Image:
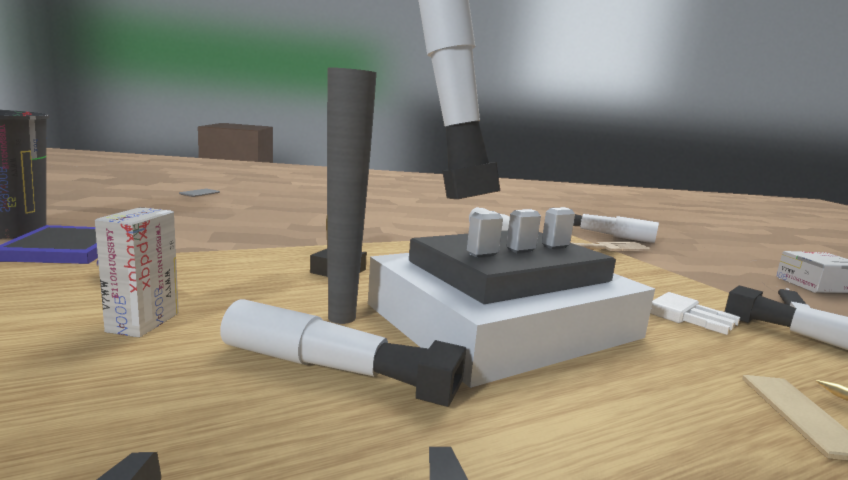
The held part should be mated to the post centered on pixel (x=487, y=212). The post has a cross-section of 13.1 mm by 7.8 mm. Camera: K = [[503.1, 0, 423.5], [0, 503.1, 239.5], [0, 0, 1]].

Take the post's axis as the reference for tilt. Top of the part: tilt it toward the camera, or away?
Toward
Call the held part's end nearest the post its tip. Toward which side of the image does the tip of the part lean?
Right
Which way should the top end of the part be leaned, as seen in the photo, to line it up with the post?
Right
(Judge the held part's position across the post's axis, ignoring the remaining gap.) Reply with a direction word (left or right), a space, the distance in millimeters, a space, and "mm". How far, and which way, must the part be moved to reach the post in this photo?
right 6.7 mm
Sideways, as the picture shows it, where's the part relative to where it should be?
Too far left
